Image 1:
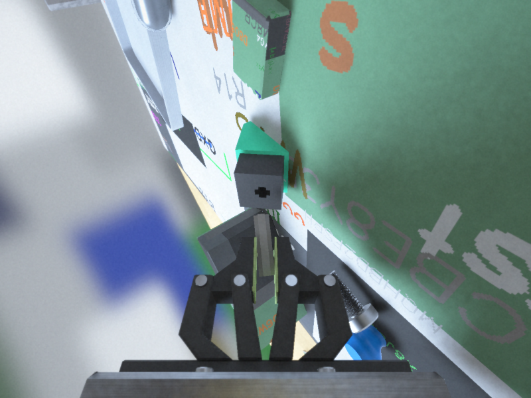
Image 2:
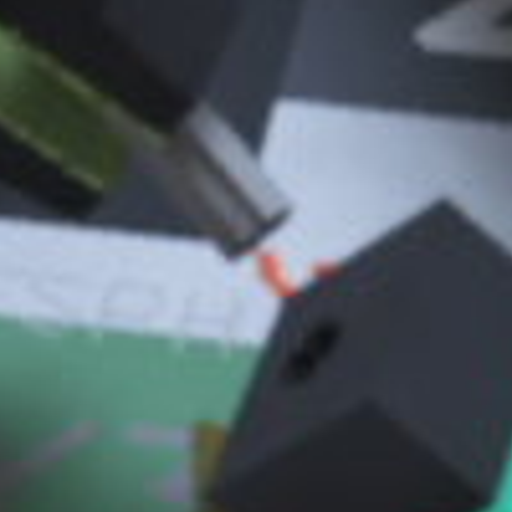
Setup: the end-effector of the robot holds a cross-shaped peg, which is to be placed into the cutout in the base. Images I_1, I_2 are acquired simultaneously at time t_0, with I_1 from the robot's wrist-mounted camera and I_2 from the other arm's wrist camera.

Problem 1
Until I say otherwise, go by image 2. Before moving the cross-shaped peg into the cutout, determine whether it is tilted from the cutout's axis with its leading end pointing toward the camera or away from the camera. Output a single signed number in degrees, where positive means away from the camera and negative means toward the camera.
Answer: -27

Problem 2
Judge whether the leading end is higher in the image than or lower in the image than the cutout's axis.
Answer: Higher

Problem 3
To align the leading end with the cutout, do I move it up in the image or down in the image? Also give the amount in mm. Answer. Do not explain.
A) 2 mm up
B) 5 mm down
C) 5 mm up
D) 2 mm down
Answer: B

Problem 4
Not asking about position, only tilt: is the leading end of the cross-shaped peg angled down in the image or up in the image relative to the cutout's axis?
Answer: Down

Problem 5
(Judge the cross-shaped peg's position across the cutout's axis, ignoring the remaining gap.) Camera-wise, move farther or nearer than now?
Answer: Nearer

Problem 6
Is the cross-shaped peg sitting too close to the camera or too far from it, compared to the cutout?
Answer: Too far
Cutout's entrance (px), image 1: [262, 192]
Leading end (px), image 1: [261, 215]
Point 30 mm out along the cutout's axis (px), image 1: [252, 245]
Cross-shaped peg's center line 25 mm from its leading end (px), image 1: [266, 268]
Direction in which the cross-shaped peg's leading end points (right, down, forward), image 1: [-0.10, -0.96, 0.27]
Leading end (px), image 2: [262, 235]
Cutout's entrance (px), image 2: [309, 355]
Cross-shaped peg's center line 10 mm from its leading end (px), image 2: [188, 149]
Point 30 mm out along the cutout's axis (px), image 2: [46, 136]
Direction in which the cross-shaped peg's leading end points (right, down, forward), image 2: [0.65, 0.74, -0.17]
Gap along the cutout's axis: 8 mm
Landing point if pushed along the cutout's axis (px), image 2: [332, 294]
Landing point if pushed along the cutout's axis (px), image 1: [263, 202]

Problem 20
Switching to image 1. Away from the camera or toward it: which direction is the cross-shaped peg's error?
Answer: Away from the camera.

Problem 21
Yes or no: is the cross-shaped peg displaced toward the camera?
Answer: No
